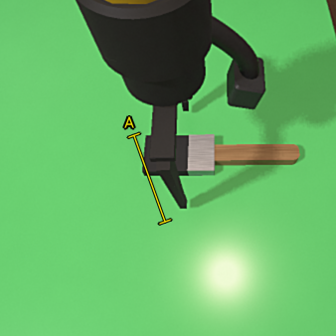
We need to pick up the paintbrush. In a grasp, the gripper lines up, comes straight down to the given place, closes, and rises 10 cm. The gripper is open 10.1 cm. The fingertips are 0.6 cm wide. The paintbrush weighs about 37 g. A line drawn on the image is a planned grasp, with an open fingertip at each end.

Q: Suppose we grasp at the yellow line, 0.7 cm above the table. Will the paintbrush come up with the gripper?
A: No
